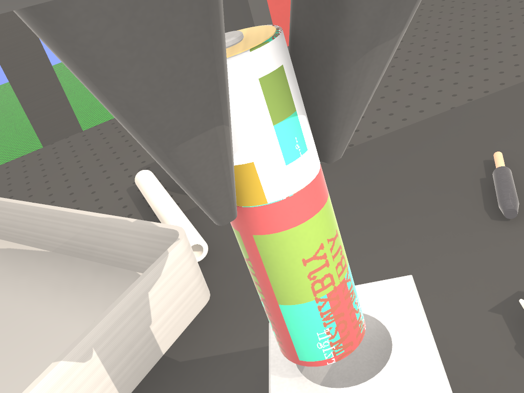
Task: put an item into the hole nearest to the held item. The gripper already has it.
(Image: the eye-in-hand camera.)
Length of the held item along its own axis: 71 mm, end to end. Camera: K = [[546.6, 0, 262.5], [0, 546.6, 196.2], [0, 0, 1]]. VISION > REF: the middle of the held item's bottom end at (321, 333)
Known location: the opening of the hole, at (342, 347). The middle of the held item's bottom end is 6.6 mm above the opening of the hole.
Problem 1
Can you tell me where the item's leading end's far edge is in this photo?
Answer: (314, 304)
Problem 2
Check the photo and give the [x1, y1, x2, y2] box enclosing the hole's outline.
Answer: [294, 311, 392, 387]
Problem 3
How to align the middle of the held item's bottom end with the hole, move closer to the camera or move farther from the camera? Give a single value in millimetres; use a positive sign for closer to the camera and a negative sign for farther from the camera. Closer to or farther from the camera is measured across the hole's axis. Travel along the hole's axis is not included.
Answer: 0
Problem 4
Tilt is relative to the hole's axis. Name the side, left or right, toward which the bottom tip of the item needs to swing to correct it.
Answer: left
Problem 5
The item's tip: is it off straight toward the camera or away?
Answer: Toward, by 2.6°.
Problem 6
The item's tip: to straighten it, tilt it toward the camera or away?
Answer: Away, by 2.6°.
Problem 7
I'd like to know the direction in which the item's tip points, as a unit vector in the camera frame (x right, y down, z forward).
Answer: [0.29, 0.84, 0.46]
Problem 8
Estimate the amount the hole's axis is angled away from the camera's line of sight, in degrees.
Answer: 43.1
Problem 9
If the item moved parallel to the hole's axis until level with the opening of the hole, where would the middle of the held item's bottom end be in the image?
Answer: (327, 352)
